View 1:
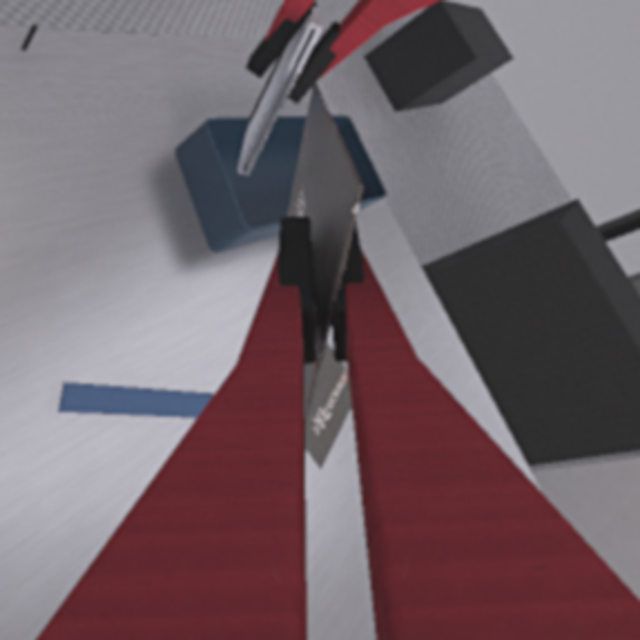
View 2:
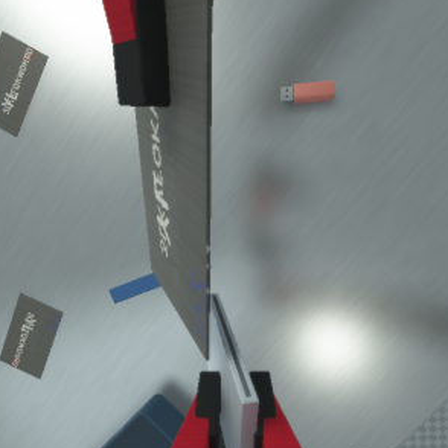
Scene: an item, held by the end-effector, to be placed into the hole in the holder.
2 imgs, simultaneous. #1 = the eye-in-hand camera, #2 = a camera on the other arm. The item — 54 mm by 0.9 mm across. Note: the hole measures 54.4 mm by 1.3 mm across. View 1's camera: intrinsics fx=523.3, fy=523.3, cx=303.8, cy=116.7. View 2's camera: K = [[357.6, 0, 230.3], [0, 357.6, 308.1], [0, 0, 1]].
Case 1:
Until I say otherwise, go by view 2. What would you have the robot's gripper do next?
Tilt the item's rear end 7° away from the camera, pivoting on its tip. Twist it 15° clockwise, as seen from its rear end. Move the item 16.2 mm right and 12.2 mm toward the camera. Then guide it straight in.
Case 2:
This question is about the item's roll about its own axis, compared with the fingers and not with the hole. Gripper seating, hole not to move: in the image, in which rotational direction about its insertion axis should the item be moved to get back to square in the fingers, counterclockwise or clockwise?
Counterclockwise
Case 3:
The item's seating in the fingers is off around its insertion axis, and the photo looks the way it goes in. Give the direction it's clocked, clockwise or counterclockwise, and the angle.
clockwise, 13°
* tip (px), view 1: (299,159)
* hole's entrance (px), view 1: (277,103)
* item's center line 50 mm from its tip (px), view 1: (311,230)
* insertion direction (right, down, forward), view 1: [-0.01, -0.36, 0.93]
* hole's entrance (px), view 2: (227,335)
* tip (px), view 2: (175,307)
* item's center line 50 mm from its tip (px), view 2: (165,142)
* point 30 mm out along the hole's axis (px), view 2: (229,240)
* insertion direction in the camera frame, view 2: [-0.03, 0.87, 0.49]
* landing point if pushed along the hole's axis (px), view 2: (176,315)
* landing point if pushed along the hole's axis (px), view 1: (299,156)
